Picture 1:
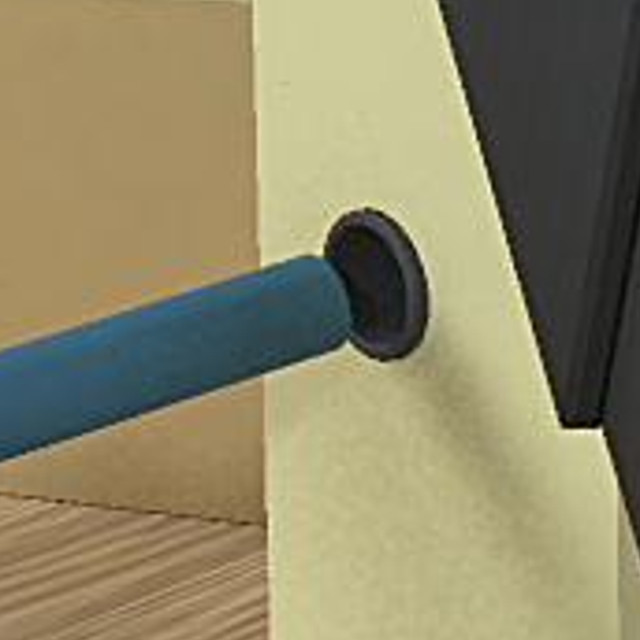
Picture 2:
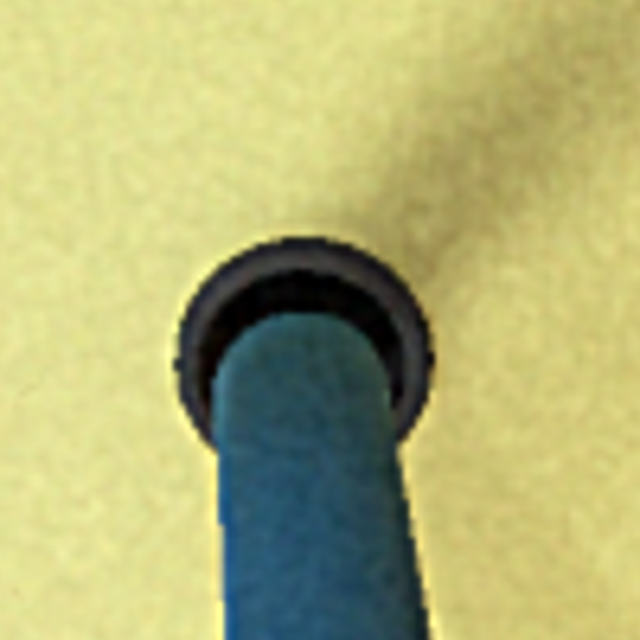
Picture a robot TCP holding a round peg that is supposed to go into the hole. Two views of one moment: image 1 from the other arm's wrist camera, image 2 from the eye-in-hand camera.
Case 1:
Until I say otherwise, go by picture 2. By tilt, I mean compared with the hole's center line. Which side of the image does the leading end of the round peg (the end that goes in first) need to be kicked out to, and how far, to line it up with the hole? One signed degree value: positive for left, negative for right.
-4°

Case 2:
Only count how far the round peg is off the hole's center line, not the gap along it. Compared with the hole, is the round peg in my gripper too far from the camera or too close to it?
It's too close to the camera.
